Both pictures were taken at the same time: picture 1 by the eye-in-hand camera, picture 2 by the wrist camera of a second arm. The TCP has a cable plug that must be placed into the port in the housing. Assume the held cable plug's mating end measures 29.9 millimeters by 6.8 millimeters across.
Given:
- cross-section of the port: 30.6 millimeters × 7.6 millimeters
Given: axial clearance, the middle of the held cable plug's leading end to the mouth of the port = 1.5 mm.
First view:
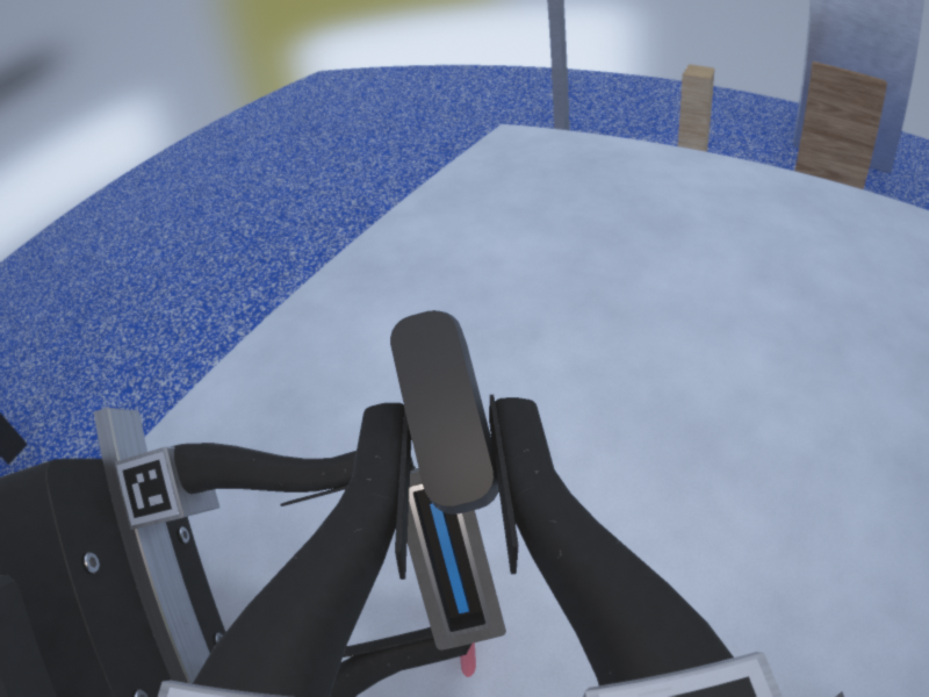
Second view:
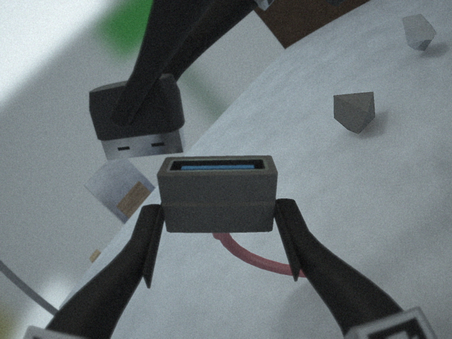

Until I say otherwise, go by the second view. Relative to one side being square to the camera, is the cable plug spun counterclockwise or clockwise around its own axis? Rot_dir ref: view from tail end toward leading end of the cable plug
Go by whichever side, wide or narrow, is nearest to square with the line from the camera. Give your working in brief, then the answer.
Across its leading end, its midline runs from (110, 156) to (184, 148)
Square to the camera, that would run from (107, 163) to (184, 142)
So it's rolled about 22° clockwise
Answer: Clockwise
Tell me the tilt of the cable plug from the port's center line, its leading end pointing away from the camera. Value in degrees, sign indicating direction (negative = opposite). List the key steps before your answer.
If it were straight, the cable plug would be seen about 69° from end-on
It's seen about 66° from end-on
Its tail end leans 69 - 66 = 3° towards the camera, so its leading end points away from the camera
Answer: 3
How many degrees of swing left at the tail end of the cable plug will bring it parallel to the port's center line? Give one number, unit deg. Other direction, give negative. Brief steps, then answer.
Leading end at (145, 152)
10 mm back along its center line: (139, 127)
If it were straight, that would be at (141, 126)
The difference has a component of 2.5 px left
At about 2.77 px/mm, that's 2.5 / 2.77 = 0.9 mm
Its tail end leans asin(0.9 / 10) = 5° that way, so its leading end points right
Answer: -5
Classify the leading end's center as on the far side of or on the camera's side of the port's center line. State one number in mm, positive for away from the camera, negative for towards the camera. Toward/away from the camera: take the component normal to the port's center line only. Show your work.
The second view: leading end at (145, 152), port at (217, 164)
The first view: leading end at (457, 421), port at (449, 560)
Let g be the gap along the axis, d the offset away from the second view's camera, and s the offset to the right in the second view
s ≈ -24.3 mm
In the second view it looks 5.6 mm out along the axis: 0.9 g + 0.42 d + 0.07 s = 5.6
In the first view it looks -0.3 mm across the axis (right is positive): 0.86 d + 0.5 s = -0.3
Solving: g = 1.7 mm, d = 13.8 mm
Answer: 13.8
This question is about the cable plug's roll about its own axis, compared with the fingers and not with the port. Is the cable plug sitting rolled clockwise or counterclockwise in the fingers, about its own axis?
Counterclockwise
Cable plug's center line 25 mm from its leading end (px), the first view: (441, 407)
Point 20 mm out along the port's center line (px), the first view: (447, 587)
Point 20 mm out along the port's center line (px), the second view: (215, 104)
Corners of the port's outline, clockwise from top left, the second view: (173, 160), (262, 159), (265, 169), (169, 170)
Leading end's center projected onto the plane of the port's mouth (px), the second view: (146, 156)
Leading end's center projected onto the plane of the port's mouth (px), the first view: (457, 421)
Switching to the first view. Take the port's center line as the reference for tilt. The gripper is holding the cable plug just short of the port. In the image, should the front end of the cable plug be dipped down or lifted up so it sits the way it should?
up
